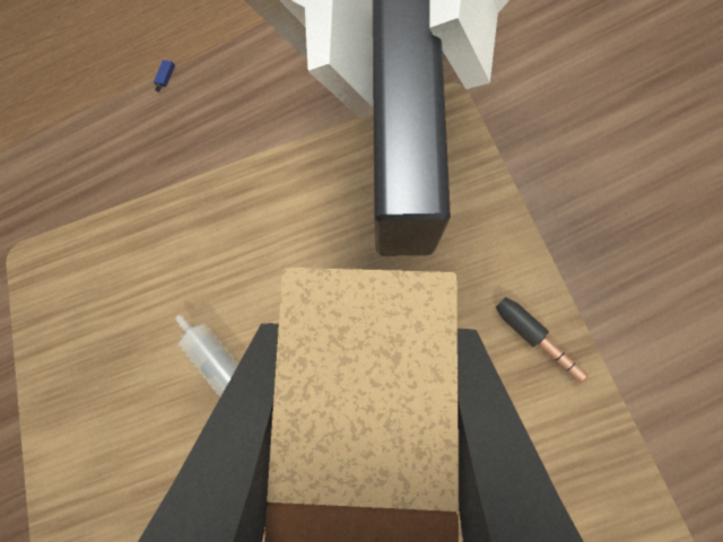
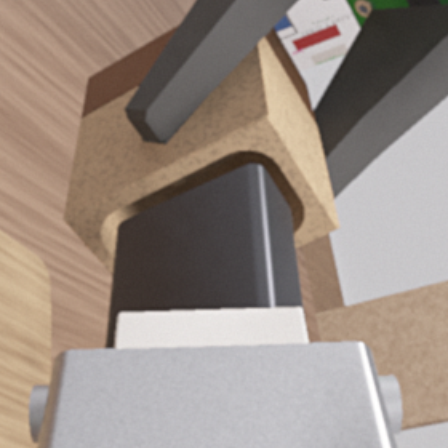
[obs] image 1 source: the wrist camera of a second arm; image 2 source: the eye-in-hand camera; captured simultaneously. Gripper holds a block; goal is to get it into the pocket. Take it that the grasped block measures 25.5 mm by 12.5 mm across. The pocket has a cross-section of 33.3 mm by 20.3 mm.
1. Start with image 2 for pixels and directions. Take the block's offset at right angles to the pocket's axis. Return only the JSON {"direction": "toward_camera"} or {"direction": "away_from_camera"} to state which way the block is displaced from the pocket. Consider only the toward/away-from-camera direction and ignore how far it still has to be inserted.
{"direction": "toward_camera"}

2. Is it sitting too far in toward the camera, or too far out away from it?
Too far in toward the camera

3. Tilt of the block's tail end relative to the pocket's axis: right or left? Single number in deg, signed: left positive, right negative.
1

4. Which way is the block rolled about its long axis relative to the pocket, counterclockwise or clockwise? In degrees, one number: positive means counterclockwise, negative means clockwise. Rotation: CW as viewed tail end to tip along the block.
-1

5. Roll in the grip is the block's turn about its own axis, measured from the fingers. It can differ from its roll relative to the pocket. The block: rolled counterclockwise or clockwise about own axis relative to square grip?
Counterclockwise

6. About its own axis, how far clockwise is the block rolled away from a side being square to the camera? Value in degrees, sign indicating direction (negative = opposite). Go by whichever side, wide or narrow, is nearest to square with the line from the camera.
-29

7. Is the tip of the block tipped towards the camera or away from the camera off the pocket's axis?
Towards

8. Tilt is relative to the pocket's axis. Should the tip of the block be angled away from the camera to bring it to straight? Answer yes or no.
yes
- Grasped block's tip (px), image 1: (408, 240)
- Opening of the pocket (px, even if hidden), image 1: (369, 287)
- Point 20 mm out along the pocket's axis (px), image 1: (372, 189)
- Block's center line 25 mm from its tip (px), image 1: (405, 119)
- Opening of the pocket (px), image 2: (201, 225)
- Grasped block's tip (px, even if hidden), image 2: (202, 217)
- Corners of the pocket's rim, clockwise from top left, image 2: (86, 225), (260, 137), (317, 225), (151, 299)
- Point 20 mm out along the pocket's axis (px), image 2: (204, 307)
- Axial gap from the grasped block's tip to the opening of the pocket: 8.6 mm
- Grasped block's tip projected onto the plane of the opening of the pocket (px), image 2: (201, 185)
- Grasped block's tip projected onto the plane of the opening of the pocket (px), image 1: (407, 285)
